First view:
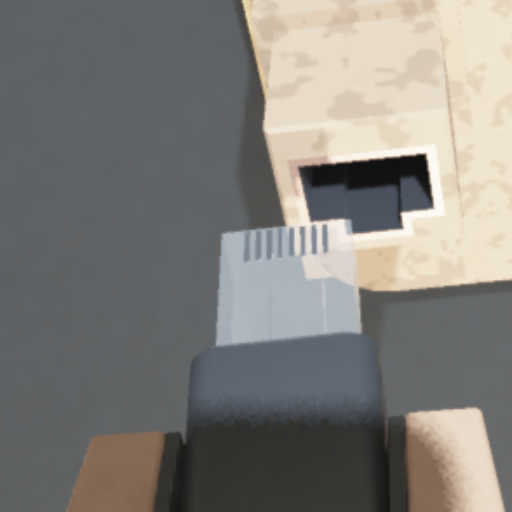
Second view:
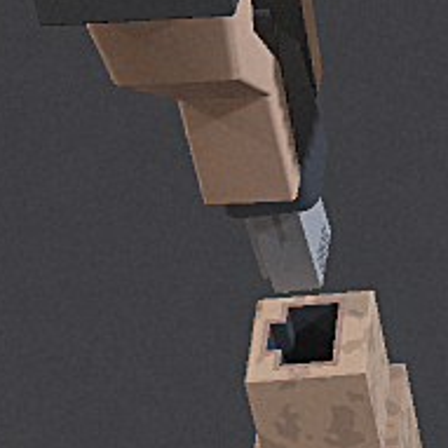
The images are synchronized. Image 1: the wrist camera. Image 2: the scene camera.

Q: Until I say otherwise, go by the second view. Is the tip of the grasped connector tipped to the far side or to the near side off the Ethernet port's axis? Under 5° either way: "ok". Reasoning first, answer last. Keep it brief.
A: If it were straight, the grasped connector would be seen about 52° from end-on
It's seen about 50° from end-on
Its tail end leans 52 - 50 = 2° to the near side, so its tip points to the far side
=> ok
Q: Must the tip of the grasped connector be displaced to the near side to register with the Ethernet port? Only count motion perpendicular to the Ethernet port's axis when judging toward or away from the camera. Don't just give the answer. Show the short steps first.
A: The second view: tip at (303, 262), Ethernet port at (309, 333)
The first view: tip at (290, 249), Ethernet port at (367, 188)
Let g be the gap along the axis, d the offset away from the second view's camera, and s the offset to the right in the second view
s ≈ 1.3 mm
In the second view it looks 9.7 mm out along the axis: 0.77 g + 0.64 d = 9.7
In the first view it looks -7.0 mm across the axis (right is positive): -0.94 d - 0.35 s = -7.0
Solving: g = 6.8 mm, d = 7.0 mm
=> Yes
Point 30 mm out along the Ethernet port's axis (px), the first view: (368, 455)
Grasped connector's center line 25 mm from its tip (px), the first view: (292, 496)
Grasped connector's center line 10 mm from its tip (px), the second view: (286, 208)
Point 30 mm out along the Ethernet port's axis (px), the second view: (270, 160)
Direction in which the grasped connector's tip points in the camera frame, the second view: [0.19, 0.79, 0.58]
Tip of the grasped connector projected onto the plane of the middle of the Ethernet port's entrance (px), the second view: (311, 300)
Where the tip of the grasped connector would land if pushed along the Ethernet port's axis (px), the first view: (294, 198)
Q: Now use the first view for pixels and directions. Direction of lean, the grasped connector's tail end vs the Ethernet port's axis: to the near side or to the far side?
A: Far side
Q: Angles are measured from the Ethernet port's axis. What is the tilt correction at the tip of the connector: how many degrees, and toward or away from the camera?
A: 3° away from the camera
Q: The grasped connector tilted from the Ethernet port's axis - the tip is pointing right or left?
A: Left
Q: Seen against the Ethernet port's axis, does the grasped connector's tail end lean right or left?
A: Right
